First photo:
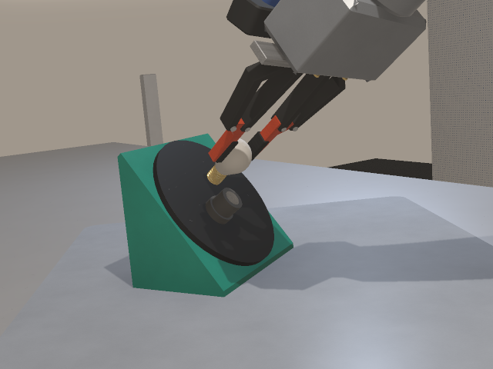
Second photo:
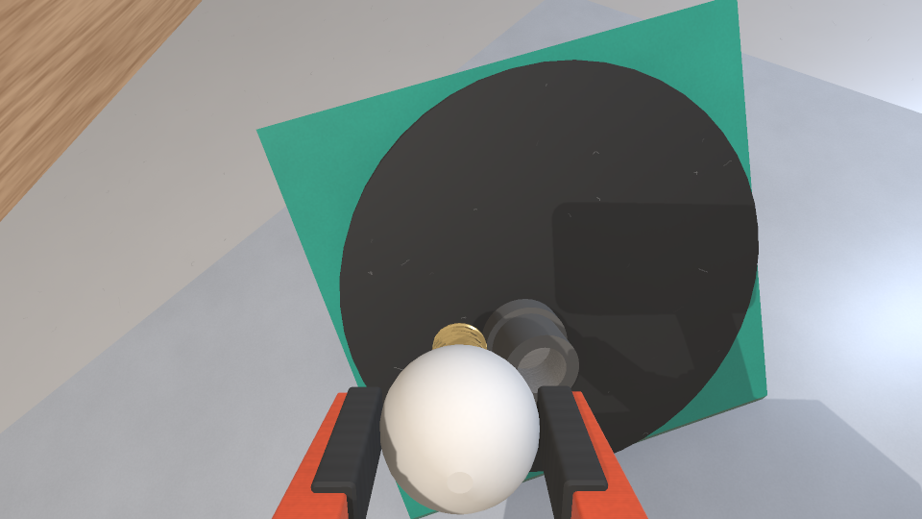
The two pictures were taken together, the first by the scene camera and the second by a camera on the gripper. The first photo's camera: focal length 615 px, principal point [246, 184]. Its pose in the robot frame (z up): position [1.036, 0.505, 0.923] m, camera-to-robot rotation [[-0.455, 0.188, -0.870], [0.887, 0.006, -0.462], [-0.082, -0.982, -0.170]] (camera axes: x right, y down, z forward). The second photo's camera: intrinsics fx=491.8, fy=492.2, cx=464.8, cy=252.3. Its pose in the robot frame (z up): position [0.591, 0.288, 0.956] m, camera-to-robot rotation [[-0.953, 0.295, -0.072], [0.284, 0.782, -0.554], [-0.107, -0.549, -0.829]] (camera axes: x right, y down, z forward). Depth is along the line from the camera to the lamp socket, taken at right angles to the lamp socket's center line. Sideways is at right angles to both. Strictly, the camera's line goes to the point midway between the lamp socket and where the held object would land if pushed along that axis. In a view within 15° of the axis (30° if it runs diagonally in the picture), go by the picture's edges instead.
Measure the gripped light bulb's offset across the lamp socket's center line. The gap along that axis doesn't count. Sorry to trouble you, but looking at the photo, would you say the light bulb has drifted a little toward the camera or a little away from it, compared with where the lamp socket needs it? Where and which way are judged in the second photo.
toward
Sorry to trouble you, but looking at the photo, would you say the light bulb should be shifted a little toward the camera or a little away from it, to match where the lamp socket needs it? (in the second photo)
away
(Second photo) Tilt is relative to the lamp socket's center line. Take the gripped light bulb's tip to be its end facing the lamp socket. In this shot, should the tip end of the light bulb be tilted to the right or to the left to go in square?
It should be tilted to the left.
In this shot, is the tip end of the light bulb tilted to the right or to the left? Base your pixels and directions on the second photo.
It's tilted to the right.
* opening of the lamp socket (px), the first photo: [232, 197]
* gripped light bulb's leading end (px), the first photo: [213, 178]
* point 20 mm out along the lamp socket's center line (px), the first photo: [247, 184]
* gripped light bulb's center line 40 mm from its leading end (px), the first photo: [239, 149]
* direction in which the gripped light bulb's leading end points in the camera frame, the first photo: [-0.56, 0.59, 0.58]
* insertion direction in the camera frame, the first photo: [-0.65, 0.59, 0.47]
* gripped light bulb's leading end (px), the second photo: [459, 346]
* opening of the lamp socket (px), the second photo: [541, 370]
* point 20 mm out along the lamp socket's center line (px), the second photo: [566, 412]
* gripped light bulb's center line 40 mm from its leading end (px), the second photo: [459, 454]
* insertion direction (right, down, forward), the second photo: [-0.16, -0.28, 0.95]
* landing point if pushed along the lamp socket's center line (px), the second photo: [455, 332]
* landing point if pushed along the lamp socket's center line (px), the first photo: [207, 184]
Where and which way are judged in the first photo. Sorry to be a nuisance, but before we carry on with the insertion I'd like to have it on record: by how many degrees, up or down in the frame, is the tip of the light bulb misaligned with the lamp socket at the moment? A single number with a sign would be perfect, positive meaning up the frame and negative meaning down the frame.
-4°
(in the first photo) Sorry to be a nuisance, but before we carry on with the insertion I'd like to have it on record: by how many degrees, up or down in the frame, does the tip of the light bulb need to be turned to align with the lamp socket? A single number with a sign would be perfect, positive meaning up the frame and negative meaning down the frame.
+4°
